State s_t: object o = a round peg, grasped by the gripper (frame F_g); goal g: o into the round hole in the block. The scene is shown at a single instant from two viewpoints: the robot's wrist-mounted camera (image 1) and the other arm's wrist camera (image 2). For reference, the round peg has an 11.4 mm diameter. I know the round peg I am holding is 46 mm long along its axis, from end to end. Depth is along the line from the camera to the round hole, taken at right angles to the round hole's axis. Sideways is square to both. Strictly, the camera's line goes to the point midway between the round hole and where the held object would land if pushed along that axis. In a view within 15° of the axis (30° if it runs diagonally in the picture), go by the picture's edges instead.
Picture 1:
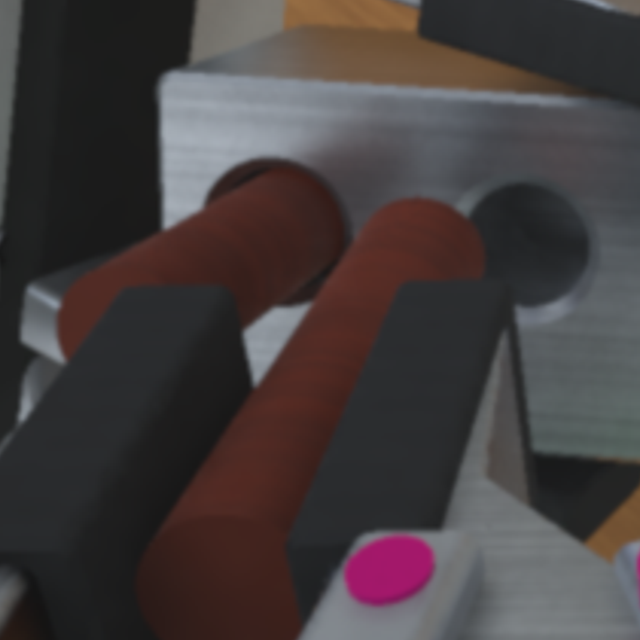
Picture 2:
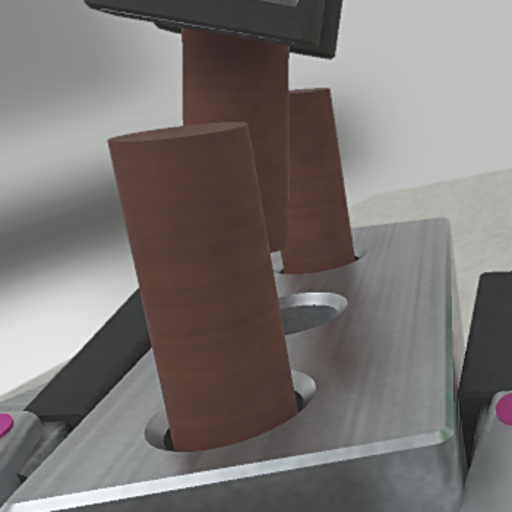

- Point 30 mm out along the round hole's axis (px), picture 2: [248, 89]
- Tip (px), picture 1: [421, 255]
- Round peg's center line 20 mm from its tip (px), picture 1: [358, 369]
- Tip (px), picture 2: [237, 246]
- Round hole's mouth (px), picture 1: [521, 250]
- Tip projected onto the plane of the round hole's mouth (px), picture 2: [253, 335]
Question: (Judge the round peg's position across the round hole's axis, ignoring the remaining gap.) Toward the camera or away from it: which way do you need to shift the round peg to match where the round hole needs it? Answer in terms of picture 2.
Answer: Away
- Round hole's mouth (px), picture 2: [287, 313]
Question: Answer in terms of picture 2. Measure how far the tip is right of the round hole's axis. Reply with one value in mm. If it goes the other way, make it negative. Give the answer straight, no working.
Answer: -4.3
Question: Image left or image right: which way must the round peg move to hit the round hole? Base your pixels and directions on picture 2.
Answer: Image right
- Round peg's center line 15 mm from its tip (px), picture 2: [237, 123]
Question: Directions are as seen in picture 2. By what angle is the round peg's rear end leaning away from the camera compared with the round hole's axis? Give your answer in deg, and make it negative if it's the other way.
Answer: 3
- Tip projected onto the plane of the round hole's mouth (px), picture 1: [461, 218]
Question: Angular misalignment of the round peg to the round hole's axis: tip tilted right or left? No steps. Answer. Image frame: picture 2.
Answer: Left
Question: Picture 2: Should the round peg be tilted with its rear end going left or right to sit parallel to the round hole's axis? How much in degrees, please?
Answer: 9° left
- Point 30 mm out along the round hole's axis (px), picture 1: [417, 367]
